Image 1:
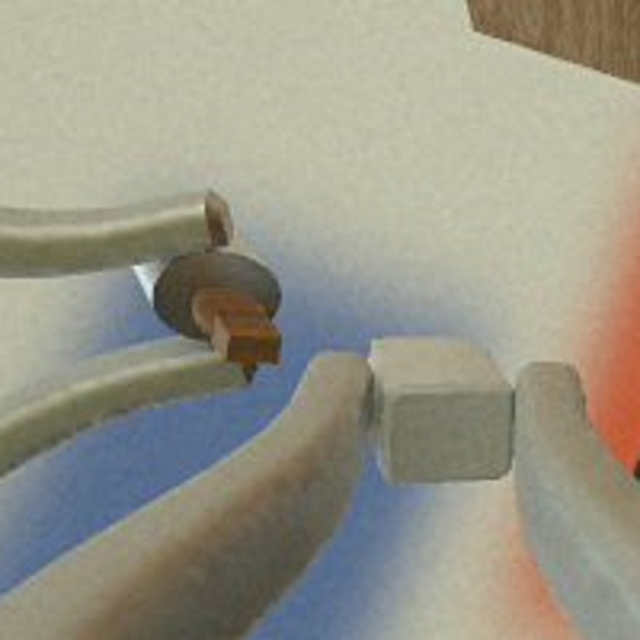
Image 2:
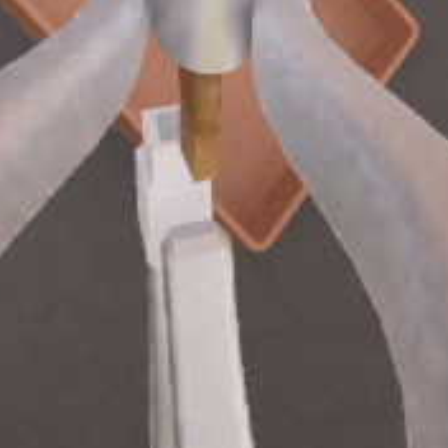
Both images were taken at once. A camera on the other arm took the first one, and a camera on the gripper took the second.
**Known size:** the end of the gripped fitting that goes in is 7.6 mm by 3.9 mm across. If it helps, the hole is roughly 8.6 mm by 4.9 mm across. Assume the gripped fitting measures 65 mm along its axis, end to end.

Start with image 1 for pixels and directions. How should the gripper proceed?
Swing the gripped fitting's tail end 9° to the right and 4° further from the camera, pivoting on its tip. Twist it 7° clockwise, as seen from its tail end. Move the gripped fitting 19.7 mm to the right and 8.1 mm further from the camera. Then push it straight in.
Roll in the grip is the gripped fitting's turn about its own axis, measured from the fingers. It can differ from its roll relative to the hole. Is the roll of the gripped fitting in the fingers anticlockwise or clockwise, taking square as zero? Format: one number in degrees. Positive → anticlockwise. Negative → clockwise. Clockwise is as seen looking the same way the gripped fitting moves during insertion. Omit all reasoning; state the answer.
21
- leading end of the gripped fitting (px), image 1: (254, 350)
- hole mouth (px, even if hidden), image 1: (416, 369)
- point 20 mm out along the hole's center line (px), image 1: (394, 326)
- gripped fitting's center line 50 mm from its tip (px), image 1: (192, 260)
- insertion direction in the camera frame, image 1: [0.23, 0.13, -0.97]
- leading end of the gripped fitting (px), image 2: (198, 163)
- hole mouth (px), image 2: (170, 125)
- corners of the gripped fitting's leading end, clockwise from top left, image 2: (179, 150), (202, 144), (217, 178), (194, 184)
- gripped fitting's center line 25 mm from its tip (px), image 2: (200, 38)
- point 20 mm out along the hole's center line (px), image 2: (166, 25)
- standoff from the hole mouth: 6.7 mm
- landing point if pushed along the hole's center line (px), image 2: (199, 199)
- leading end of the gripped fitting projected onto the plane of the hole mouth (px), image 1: (256, 365)
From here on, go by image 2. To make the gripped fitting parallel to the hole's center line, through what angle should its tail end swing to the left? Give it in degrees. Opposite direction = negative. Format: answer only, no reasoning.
2
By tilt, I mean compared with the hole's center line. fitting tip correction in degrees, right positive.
2
